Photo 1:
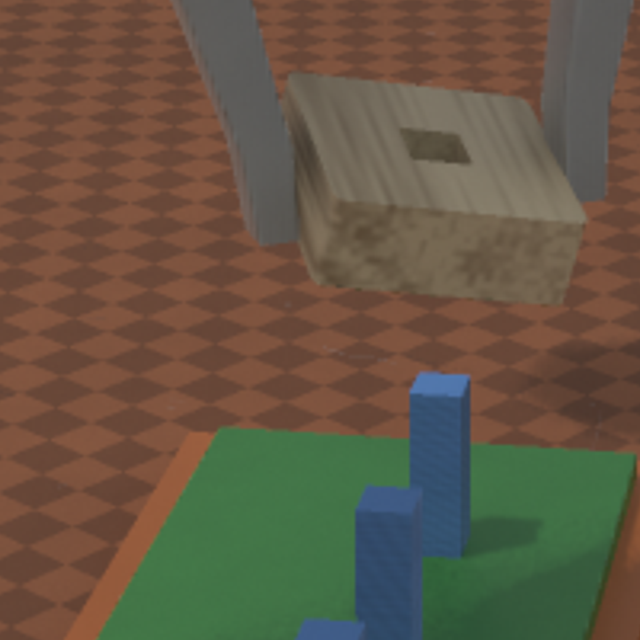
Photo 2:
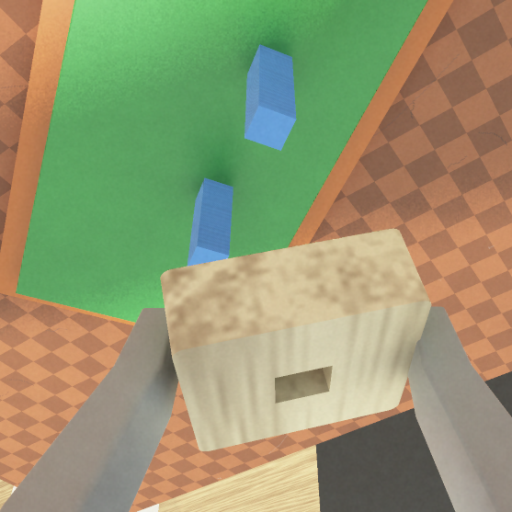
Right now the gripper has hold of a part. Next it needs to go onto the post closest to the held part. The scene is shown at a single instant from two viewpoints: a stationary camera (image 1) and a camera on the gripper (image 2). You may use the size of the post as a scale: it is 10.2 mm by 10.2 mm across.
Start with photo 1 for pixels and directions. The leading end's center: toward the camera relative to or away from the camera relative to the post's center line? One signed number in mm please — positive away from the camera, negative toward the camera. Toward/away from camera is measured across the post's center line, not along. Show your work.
Photo 1: leading end at [412, 229], post at [389, 499]
Photo 2: leading end at [283, 313], post at [270, 128]
Let g be the gap along the axis, d the offset away from photo 1's camera, and s the offset to the right in photo 1
s ≈ 4.3 mm
In photo 1 it looks 46.1 mm out along the axis: 0.9 g + 0.44 d = 46.1
In photo 2 it looks 37.3 mm out along the axis: 0.53 g - 0.83 d + 0.17 s = 37.3
Solving: g = 55.5 mm, d = -8.7 mm
Answer: -8.7
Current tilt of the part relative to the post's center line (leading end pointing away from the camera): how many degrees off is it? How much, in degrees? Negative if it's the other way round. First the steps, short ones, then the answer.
If it were straight, the part would be seen about 69° from end-on
It's seen about 62° from end-on
Its back end leans 69 - 62 = 7° toward the camera, so its leading end points away from the camera
Answer: +7
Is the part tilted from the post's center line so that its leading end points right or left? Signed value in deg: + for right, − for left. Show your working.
Leading end at [412, 229]
10 mm back along its center line: [426, 179]
If it were straight, that would be at [412, 174]
The difference has a component of 13.8 px right
At about 5.84 px/mm, that's 13.8 / 5.84 = 2.4 mm
Its back end leans asin(2.4 / 10) = 14° that way, so its leading end points left
Answer: -14
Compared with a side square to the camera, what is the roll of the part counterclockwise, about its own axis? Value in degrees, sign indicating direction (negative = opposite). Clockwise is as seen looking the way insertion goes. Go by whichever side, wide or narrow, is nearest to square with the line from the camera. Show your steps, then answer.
Across its leading end, its midline runs from [288, 217] to [533, 240]
Square to the camera, that would run from [287, 195] to [536, 262]
So it's rolled about 20° counterclockwise
Answer: +20
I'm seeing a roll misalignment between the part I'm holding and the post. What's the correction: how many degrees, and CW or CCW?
24° CW
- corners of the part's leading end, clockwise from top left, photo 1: [265, 153], [503, 177], [565, 307], [312, 286]
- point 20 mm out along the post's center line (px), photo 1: [388, 397]
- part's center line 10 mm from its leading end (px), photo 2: [295, 355]
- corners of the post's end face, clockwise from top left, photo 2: [258, 105], [296, 119], [280, 150], [244, 138]
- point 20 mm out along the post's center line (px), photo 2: [270, 174]
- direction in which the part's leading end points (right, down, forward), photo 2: [-0.23, -0.78, 0.58]
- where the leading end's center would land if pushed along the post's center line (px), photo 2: [279, 159]
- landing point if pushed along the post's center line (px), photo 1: [413, 520]
